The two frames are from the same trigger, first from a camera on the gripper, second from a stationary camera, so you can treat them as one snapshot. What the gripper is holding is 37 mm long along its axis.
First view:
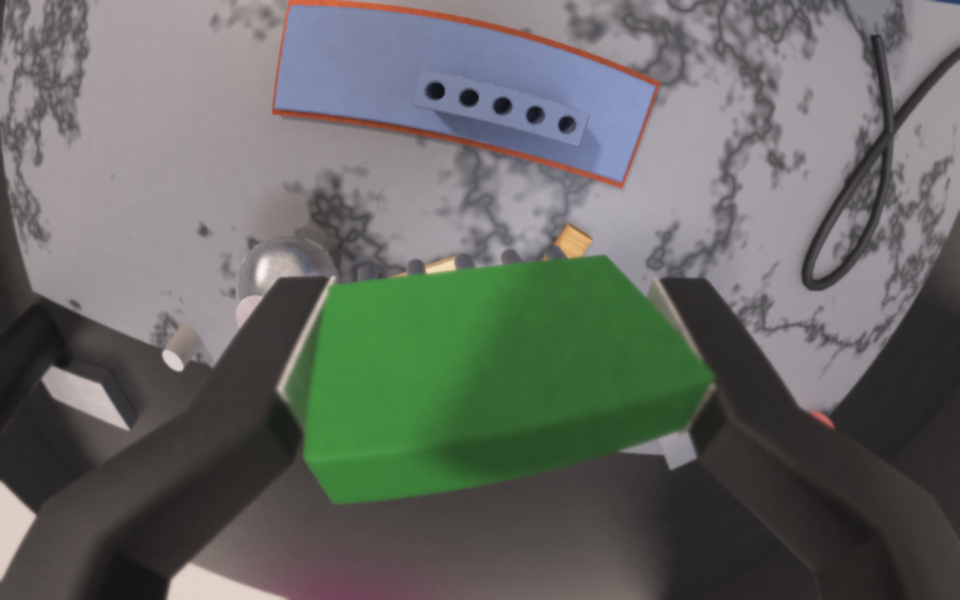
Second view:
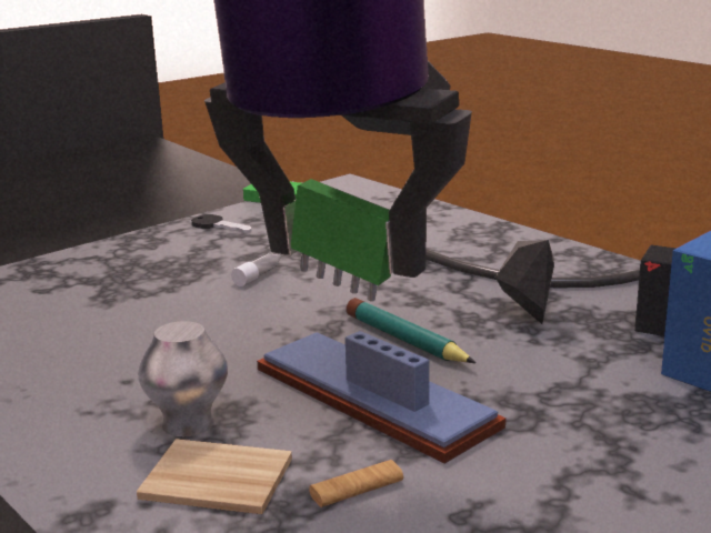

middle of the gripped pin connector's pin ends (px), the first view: (463, 261)
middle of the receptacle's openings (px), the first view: (503, 106)
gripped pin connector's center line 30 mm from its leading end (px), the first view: (514, 398)
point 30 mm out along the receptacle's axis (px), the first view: (516, 121)
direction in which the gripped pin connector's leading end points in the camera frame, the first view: [-0.22, -0.56, 0.80]
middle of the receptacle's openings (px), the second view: (386, 347)
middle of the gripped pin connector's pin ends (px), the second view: (336, 284)
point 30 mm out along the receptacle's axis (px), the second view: (385, 281)
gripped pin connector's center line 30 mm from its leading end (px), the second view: (346, 216)
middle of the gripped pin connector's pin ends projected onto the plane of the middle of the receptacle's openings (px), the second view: (339, 364)
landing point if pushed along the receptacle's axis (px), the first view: (466, 197)

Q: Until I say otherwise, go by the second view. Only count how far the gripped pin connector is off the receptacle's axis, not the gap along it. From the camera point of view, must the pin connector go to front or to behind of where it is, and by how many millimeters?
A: To behind, 15 mm

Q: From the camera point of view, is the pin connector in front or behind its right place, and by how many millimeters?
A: In front, 15 mm

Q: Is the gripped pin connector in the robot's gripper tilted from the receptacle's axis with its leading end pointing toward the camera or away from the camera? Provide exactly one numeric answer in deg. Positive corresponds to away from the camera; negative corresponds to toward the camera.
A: +7.8

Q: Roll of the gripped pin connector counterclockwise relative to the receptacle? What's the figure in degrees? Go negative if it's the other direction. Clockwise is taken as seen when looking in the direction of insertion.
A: +14.1

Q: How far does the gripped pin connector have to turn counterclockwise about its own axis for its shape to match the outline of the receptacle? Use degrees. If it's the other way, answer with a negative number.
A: -14.1

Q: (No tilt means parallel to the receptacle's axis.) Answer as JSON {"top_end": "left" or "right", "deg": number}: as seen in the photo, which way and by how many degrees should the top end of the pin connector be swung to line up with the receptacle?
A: {"top_end": "left", "deg": 8.8}

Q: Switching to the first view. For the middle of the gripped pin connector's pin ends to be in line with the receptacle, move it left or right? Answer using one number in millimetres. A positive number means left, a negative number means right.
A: -9
